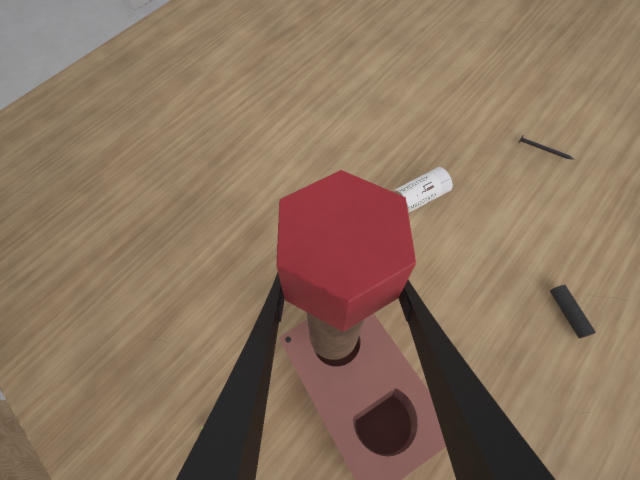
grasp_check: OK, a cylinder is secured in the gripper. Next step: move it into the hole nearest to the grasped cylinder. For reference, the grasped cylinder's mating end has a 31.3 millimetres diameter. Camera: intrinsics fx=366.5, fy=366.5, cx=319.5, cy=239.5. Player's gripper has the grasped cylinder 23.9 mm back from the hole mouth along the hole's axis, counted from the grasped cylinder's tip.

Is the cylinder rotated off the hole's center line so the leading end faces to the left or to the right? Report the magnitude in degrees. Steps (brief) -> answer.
Leading end at (333, 334)
50 mm back along its center line: (336, 310)
If it were straight, that would be at (325, 310)
The difference has a component of 10.9 px to the right
At about 1.87 px/mm, that's 10.9 / 1.87 = 5.8 mm
Its top leans asin(5.8 / 50) = 7° that way, so its leading end points to the left
So: left, 7 degrees
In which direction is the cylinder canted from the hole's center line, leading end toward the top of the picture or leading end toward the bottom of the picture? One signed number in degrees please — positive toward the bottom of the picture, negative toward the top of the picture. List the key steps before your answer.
Leading end at (333, 334)
50 mm back along its center line: (336, 310)
If it were straight, that would be at (325, 310)
The difference has a component of 0.4 px toward the top of the picture
At about 1.82 px/mm, that's 0.4 / 1.82 = 0.2 mm
Its top leans asin(0.2 / 50) = 0° that way
So: 0
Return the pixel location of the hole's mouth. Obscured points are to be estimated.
(336, 341)
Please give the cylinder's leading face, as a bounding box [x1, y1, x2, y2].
[309, 311, 357, 359]
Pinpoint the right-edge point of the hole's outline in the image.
(360, 340)
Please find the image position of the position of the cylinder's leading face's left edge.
(309, 334)
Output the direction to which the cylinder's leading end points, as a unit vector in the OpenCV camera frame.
[0.00, 0.49, 0.87]
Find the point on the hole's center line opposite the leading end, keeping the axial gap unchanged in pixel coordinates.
(333, 332)
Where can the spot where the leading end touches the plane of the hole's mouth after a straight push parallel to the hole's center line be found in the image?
(336, 343)
